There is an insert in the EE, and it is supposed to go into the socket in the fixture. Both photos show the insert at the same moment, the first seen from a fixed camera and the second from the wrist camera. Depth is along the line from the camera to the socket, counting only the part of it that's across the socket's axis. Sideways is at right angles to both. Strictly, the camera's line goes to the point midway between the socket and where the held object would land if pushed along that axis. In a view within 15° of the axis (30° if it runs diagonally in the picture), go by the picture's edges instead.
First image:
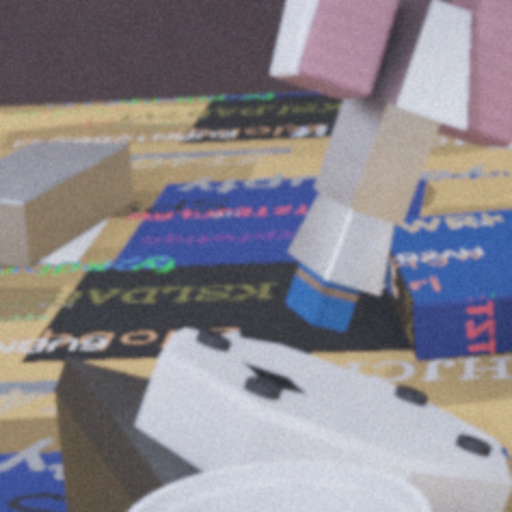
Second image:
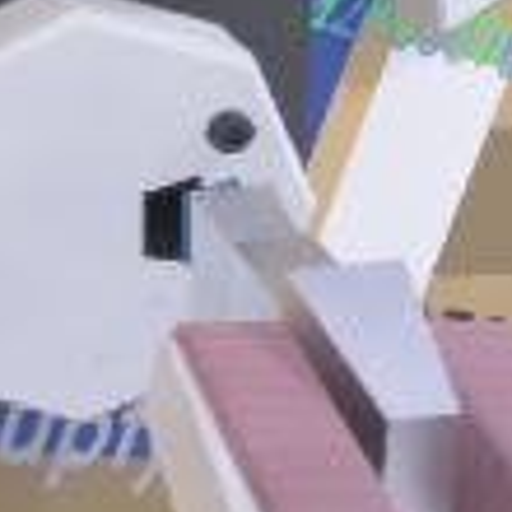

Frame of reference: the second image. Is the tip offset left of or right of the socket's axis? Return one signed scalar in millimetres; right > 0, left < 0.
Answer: 3.2
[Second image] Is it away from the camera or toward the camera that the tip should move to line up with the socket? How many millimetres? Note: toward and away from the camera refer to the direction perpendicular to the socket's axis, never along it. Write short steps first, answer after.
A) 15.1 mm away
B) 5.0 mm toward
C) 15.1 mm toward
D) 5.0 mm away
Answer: The second image: tip at (206, 221), socket at (171, 222)
The first image: tip at (316, 319), socket at (276, 379)
Let g be the gap along the axis, d the offset away from the second image's camera, and s the offset to the right in the second image
s ≈ 3.2 mm
In the second image it looks 1.9 mm out along the axis: 0.56 g + 0.83 d - 0.01 s = 1.9
In the first image it looks 9.6 mm out along the axis: 0.98 g + 0.1 d - 0.15 s = 9.6
Solving: g = 10.8 mm, d = -5.0 mm
So: D
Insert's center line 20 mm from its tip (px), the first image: (365, 181)
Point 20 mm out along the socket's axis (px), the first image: (324, 245)
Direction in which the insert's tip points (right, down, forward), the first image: [-0.33, 0.94, 0.09]
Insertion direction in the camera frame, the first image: [-0.33, 0.94, 0.09]
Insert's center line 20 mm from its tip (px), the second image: (284, 318)
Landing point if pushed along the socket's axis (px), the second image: (171, 177)
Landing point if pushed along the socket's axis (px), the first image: (290, 392)
